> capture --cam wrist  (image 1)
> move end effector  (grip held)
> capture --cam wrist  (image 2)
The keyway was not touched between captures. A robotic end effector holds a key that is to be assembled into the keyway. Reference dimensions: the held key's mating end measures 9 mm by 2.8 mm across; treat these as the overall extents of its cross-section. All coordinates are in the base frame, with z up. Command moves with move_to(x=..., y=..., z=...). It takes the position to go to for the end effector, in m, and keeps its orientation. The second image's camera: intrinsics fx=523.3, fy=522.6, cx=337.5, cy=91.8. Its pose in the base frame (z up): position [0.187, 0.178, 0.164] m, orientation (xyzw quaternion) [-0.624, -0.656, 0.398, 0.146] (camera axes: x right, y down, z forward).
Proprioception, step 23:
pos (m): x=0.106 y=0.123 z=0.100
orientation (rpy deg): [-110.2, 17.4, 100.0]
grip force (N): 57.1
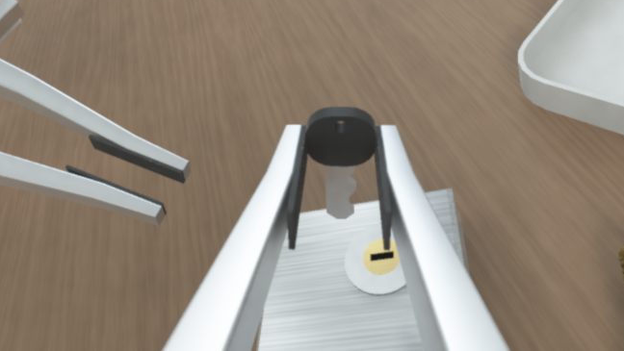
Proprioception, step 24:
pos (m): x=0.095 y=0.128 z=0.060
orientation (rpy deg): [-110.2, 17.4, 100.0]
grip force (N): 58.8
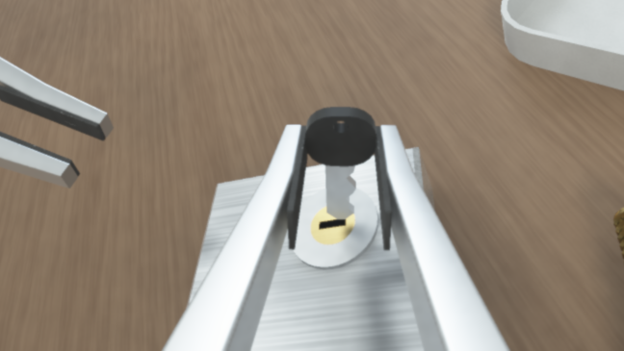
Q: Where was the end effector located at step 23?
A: x=0.106 y=0.123 z=0.100
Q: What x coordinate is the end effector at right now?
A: 0.095 m
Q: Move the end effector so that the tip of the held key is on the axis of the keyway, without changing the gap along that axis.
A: move_to(x=0.095, y=0.124, z=0.060)
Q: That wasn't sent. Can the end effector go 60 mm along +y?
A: move_to(x=0.095, y=0.188, z=0.060)
